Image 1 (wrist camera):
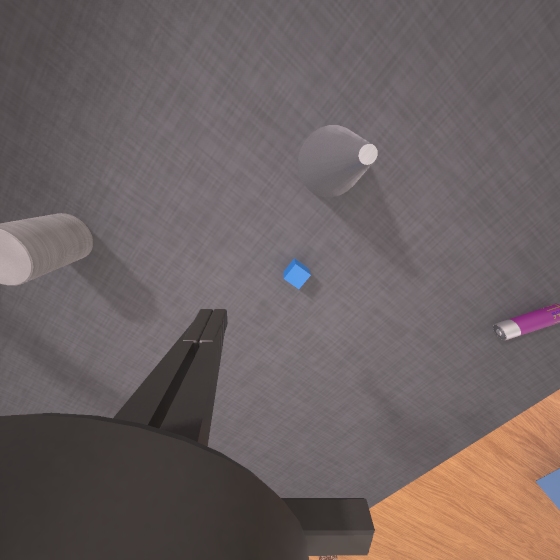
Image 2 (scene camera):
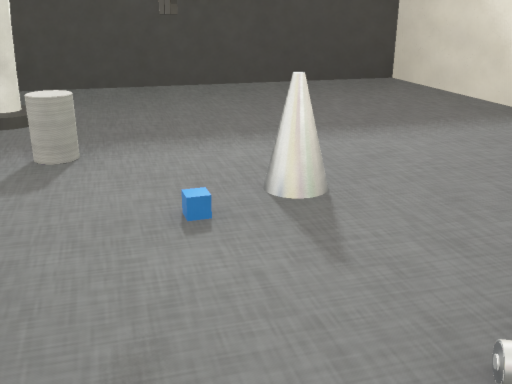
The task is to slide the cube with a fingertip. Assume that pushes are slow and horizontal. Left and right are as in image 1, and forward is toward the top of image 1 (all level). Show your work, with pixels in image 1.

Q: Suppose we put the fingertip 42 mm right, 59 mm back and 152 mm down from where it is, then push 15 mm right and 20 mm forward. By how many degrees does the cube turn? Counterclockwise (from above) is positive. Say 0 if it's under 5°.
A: Center of mass: (296, 273)
Path: (286, 293) to (299, 277)
Looking along the push, its line passes 7 mm right of the center of mass.
Pushing on the right turns it counterclockwise.
Answer: 40
